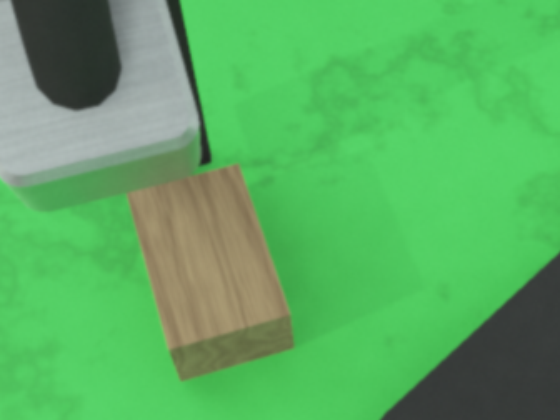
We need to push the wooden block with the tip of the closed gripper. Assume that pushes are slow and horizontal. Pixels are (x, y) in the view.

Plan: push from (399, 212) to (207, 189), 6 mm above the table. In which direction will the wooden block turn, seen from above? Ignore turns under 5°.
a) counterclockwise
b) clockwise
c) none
a
